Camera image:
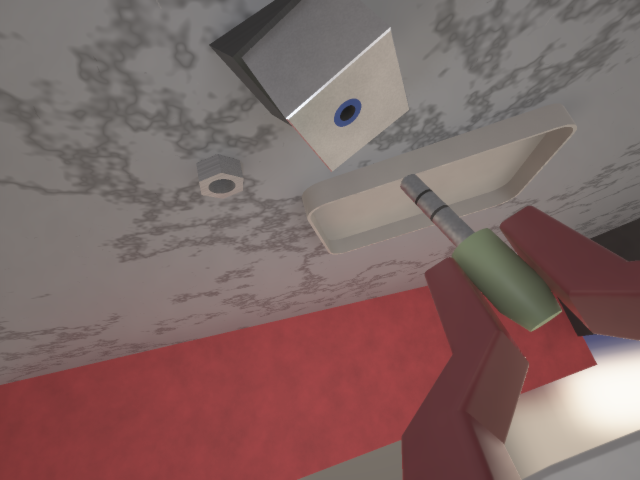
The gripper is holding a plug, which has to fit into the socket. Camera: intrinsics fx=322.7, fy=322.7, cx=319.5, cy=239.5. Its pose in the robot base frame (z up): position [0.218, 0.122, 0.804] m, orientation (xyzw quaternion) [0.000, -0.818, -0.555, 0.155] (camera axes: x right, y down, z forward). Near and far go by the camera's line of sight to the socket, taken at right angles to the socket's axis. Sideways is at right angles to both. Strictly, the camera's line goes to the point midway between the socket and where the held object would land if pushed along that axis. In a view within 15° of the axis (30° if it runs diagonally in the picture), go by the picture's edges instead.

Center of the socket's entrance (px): (347, 113)
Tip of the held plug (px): (406, 180)
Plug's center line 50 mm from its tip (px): (529, 304)
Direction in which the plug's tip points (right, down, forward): [-0.43, -0.70, 0.57]
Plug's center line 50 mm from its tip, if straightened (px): (519, 311)
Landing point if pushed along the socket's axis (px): (347, 111)

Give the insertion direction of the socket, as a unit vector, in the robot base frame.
[0.23, 0.15, -0.96]

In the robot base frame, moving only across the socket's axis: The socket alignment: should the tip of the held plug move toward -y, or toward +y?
+y

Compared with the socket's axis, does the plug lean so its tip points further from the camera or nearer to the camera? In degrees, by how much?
Further, 10°

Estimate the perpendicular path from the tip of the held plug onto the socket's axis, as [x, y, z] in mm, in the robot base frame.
[-0.3, 0.9, 0.1]
